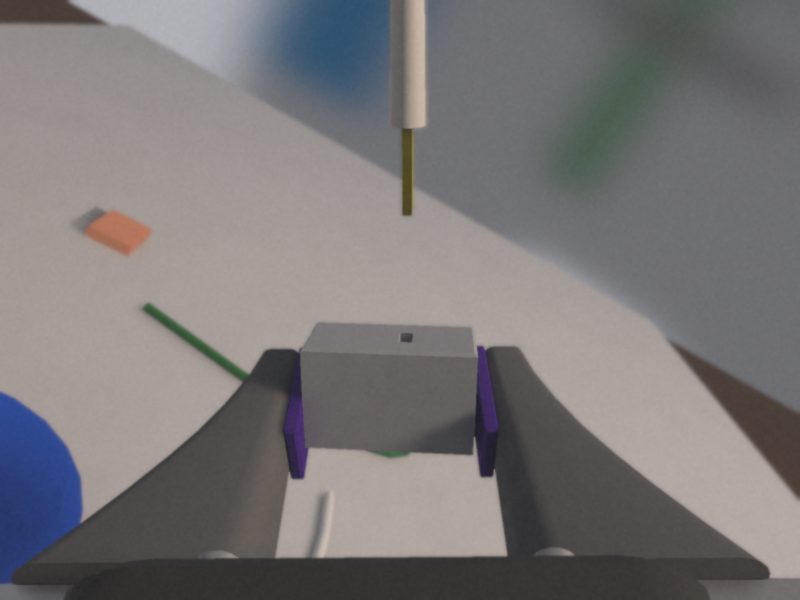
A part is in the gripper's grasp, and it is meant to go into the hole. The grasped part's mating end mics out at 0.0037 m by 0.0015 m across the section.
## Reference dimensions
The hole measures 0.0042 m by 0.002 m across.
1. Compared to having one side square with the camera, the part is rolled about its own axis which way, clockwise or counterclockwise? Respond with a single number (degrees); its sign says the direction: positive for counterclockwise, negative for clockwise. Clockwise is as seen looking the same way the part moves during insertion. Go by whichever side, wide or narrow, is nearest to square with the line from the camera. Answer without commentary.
-4

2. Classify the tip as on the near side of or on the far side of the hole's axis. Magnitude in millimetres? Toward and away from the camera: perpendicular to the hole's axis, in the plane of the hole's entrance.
Far side, 1.6 mm

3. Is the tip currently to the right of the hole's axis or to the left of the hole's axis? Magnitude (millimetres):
Right, 0.1 mm

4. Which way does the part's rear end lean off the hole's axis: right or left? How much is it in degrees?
Left, 1 degree

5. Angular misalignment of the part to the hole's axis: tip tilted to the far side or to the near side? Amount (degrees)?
Far side, 5 degrees

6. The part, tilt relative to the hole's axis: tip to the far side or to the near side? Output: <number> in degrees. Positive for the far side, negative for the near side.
5

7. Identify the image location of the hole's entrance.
(405, 337)

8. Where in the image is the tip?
(407, 212)

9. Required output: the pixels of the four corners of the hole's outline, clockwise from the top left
(400, 332), (412, 332), (411, 342), (398, 341)

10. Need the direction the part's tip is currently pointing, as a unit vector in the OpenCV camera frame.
[0.01, 0.92, 0.38]

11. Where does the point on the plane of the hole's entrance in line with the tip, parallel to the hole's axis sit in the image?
(406, 333)

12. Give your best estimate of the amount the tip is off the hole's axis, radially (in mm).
1.6 mm

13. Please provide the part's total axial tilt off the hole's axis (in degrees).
5 degrees
